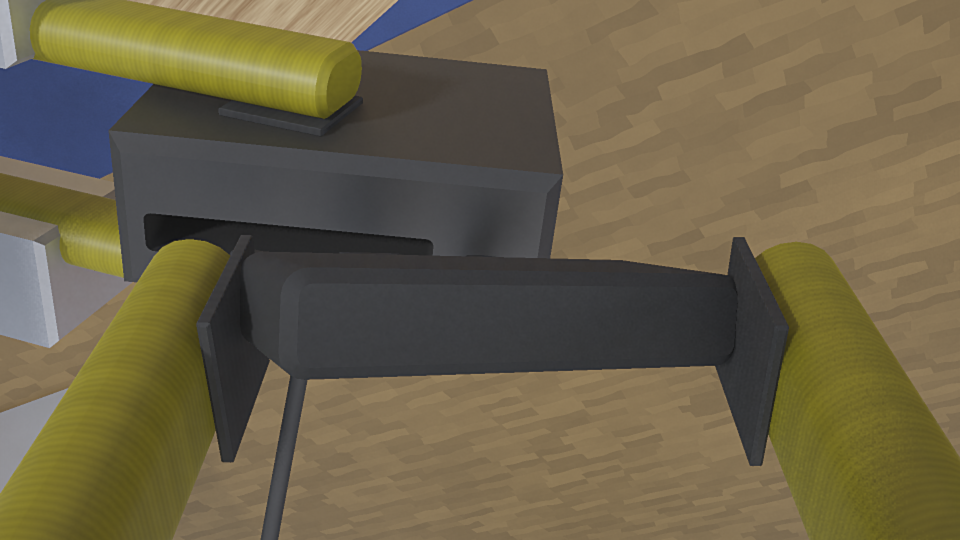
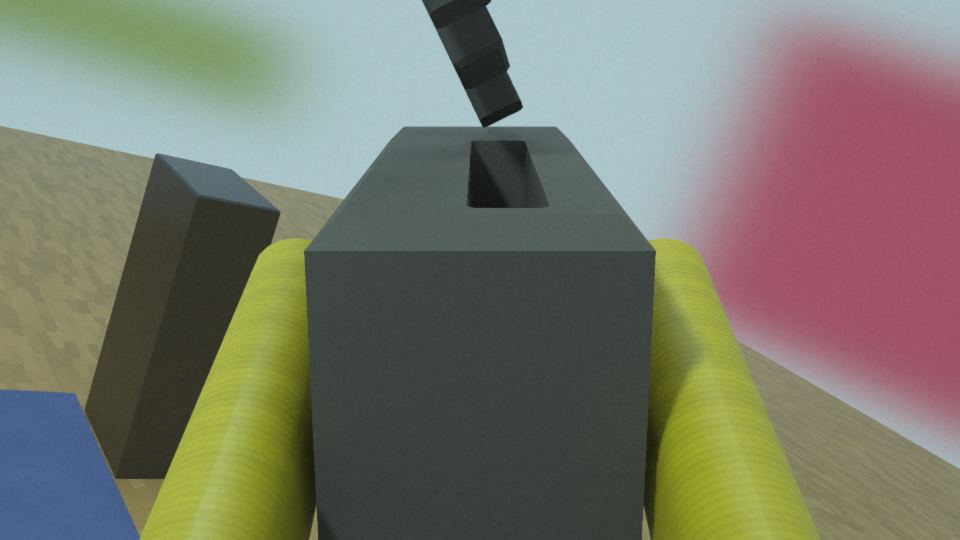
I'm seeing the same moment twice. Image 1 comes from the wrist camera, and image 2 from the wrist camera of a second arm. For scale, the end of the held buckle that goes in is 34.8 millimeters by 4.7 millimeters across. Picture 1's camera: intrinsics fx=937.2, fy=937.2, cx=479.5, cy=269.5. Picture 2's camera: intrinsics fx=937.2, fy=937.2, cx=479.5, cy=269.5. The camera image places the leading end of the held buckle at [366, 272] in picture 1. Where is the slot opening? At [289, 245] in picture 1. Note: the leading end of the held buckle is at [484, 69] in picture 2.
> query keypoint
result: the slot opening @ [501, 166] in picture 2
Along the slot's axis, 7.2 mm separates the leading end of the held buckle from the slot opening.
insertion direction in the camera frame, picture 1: [0.01, -0.50, 0.87]
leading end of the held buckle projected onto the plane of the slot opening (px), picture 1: [373, 243]
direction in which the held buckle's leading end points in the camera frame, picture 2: [0.42, 0.89, -0.17]
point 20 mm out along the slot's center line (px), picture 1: [252, 336]
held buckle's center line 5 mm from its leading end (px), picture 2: [461, 21]
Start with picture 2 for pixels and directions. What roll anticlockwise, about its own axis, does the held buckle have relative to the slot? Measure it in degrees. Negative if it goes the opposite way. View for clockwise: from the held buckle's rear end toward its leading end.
-3
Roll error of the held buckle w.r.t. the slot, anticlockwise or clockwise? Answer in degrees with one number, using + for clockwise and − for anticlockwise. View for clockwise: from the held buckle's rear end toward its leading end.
3
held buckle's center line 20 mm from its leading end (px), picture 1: [430, 291]
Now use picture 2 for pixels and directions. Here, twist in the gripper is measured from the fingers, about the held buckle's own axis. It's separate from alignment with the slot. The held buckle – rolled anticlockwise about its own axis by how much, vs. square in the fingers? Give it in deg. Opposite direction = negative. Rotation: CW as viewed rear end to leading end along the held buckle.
-3
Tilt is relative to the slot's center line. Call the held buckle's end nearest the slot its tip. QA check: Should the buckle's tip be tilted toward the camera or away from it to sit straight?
The tip should be tilted 25° away from the camera.
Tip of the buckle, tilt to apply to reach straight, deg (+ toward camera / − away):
-25°
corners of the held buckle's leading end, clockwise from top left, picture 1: [229, 249], [489, 255], [487, 293], [228, 292]
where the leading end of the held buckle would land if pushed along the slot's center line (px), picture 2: [484, 150]
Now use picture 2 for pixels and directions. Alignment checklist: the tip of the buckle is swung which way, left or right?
right
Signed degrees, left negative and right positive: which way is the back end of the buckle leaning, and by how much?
-25°
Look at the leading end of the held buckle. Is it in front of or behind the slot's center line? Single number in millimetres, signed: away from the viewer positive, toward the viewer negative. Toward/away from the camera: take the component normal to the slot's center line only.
10
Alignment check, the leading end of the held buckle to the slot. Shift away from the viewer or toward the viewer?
toward
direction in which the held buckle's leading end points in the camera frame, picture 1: [-0.42, -0.09, 0.91]
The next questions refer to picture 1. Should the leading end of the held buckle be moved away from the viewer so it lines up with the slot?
yes
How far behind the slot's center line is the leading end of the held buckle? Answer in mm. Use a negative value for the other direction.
-4
